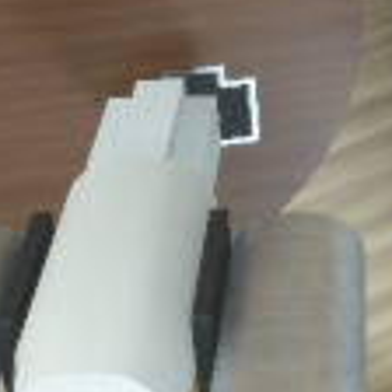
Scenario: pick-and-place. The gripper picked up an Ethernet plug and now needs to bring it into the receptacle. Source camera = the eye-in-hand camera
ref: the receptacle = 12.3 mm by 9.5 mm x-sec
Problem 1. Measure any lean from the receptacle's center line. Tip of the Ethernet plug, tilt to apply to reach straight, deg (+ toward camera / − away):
3°
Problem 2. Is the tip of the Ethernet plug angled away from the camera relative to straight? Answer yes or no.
yes
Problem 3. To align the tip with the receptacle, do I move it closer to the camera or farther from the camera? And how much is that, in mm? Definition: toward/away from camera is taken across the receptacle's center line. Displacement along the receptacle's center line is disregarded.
farther, 3 mm
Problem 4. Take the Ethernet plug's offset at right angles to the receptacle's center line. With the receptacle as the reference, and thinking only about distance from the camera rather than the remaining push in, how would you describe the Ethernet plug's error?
Closer to the camera than the target
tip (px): (165,121)
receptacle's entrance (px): (196,117)
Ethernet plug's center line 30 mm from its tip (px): (117,317)
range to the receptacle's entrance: 15.6 cm
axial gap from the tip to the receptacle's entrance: 4 mm
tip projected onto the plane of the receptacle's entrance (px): (164,102)
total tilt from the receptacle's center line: 11 degrees
